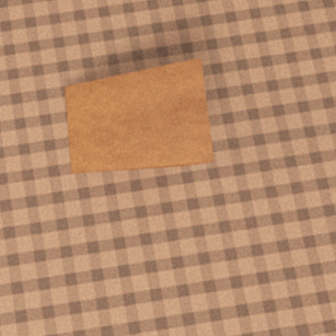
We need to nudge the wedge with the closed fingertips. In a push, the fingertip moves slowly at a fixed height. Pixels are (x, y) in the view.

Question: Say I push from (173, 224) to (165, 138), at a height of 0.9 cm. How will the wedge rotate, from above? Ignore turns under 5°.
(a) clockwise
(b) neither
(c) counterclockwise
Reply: c
